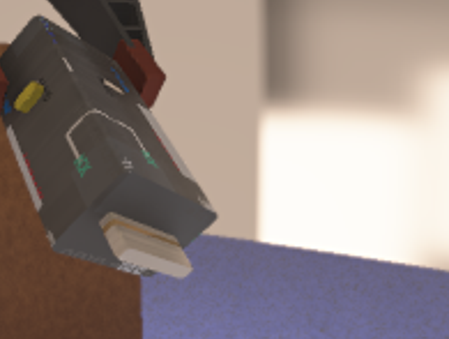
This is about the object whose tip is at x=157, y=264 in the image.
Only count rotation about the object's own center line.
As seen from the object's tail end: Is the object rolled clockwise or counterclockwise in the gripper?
Counterclockwise
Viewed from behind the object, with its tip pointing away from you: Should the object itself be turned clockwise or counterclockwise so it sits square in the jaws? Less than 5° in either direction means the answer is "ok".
Clockwise
